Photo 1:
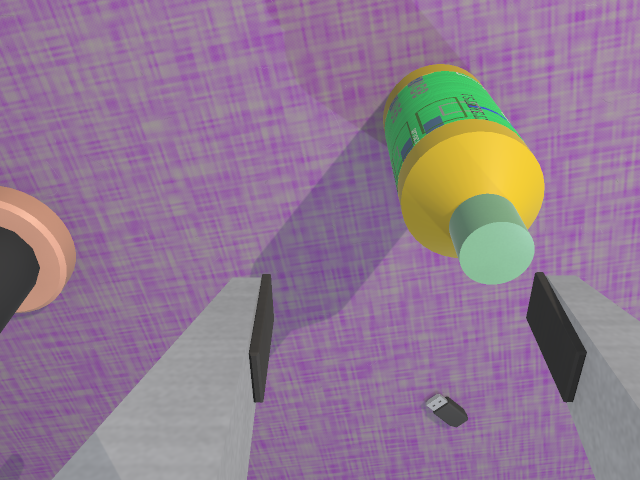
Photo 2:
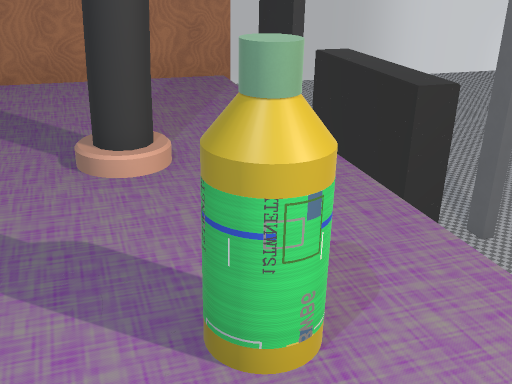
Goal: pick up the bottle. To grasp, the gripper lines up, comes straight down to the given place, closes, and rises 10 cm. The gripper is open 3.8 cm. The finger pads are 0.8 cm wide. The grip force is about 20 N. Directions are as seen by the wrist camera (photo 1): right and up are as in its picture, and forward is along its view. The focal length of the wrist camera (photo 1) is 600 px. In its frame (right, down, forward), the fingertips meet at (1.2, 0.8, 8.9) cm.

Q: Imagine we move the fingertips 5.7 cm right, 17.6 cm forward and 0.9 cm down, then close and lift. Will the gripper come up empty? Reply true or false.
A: true

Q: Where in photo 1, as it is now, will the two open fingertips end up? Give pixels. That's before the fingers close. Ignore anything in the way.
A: (432, 278) and (518, 278)

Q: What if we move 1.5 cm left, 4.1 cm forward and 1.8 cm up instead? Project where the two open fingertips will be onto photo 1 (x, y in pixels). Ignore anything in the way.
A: (220, 196) and (395, 194)

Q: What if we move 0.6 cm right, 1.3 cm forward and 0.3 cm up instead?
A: (313, 270) and (538, 269)

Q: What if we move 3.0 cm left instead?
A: (74, 296) and (329, 294)

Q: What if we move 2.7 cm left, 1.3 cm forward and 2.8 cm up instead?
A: (121, 125) and (345, 123)

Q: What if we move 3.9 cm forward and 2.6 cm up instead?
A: (285, 158) and (464, 156)

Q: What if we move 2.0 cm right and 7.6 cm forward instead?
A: (368, 270) and (507, 269)
